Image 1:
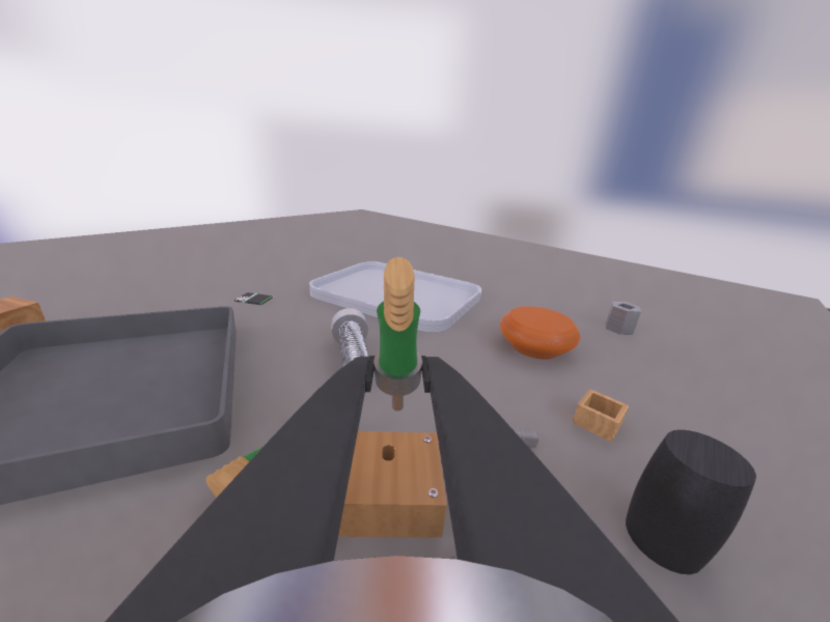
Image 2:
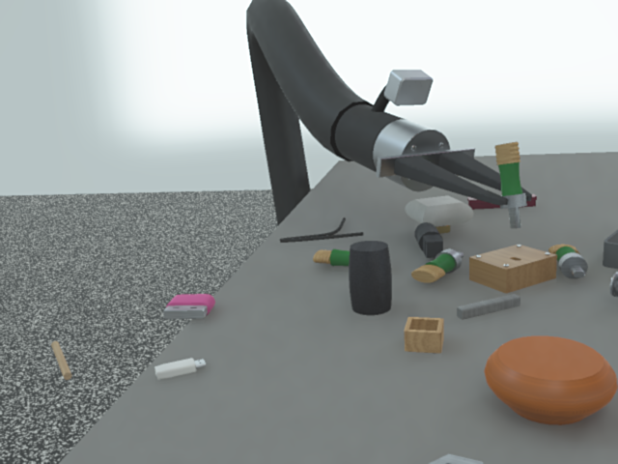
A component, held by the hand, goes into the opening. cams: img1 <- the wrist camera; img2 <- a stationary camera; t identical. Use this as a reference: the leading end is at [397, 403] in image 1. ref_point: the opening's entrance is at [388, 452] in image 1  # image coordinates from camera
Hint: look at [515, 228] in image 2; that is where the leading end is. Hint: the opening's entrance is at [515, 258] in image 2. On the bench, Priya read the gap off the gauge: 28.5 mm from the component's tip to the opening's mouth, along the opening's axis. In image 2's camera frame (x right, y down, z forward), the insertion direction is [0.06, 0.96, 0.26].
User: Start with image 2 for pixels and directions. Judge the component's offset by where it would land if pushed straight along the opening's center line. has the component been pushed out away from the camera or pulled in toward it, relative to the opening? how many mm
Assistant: pulled in toward the camera, 4 mm
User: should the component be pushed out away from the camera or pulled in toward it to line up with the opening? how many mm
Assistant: pushed out away from the camera, 4 mm
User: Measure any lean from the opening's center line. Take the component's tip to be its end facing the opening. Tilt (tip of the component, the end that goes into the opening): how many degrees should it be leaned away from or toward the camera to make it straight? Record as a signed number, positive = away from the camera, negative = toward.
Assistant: 10°
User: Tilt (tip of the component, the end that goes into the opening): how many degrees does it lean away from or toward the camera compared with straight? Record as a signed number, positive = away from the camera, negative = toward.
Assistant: -10°
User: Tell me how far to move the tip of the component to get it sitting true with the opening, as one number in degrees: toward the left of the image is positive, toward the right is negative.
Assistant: 7°
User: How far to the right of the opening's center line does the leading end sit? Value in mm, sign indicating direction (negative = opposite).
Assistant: 0
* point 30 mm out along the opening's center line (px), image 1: [390, 404]
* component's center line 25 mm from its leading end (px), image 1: [398, 365]
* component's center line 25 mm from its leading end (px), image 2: [512, 198]
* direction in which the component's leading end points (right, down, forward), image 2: [0.13, 0.99, 0.05]
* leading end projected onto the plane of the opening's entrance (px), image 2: [515, 260]
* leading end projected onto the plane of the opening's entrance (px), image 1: [394, 448]
